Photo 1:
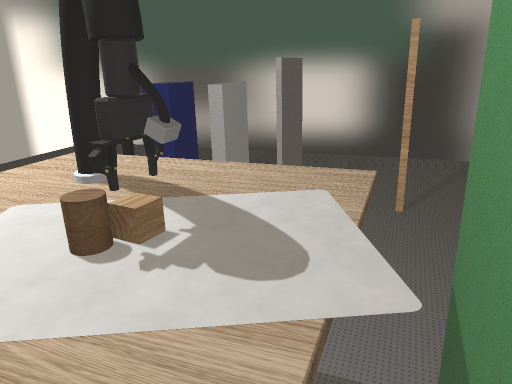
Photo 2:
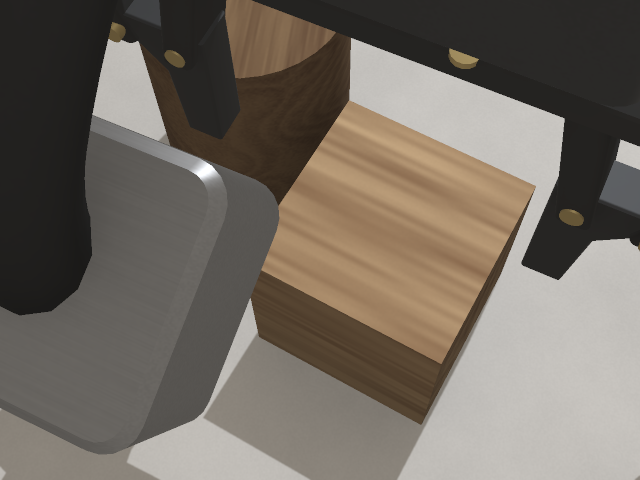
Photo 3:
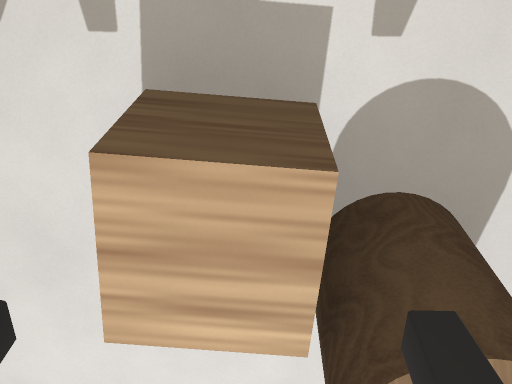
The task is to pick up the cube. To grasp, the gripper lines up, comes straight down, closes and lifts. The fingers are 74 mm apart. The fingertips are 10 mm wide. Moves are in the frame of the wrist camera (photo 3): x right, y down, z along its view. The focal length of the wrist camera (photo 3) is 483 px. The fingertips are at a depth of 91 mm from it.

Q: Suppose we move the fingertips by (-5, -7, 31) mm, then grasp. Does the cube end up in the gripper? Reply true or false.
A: false
